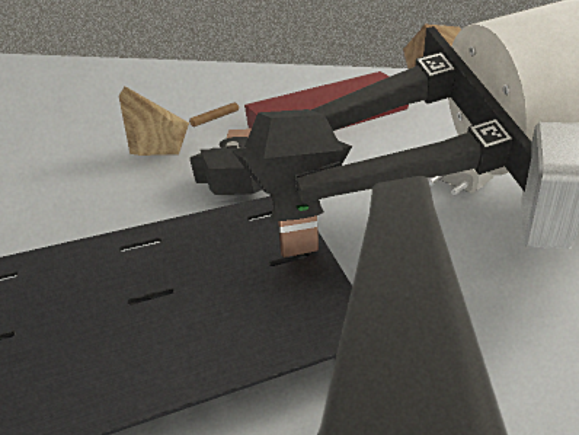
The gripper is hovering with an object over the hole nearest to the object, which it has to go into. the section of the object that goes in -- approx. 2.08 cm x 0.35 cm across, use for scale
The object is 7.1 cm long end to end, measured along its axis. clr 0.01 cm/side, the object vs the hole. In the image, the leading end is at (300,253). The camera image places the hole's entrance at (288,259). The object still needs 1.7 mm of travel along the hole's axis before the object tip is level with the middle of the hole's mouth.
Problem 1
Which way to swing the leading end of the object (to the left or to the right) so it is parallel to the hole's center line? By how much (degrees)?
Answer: 3° right
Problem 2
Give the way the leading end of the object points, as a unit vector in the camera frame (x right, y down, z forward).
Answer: [-0.01, 0.90, 0.44]
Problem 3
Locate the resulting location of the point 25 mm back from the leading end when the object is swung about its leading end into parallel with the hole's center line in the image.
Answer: (295,214)
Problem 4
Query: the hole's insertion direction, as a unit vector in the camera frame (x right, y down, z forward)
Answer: [-0.01, 0.74, 0.68]
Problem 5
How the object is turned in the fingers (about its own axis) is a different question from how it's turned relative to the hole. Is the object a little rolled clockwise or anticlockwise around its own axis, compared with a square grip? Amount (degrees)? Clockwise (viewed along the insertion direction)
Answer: 0°
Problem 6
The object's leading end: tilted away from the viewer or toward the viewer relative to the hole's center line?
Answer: Toward
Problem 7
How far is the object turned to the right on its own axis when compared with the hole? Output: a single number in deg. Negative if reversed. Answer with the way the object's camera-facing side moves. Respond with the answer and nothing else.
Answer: 4
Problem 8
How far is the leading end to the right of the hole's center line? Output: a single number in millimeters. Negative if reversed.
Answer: 6.3
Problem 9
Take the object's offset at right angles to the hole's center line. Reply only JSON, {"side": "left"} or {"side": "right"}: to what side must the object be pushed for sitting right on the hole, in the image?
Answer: {"side": "left"}
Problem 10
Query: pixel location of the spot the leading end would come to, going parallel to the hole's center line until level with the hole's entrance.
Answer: (300,255)
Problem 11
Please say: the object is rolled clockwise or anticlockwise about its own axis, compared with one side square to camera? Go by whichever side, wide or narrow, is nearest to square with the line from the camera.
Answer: Anticlockwise
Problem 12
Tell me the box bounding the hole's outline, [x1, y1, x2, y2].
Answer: [269, 252, 307, 265]
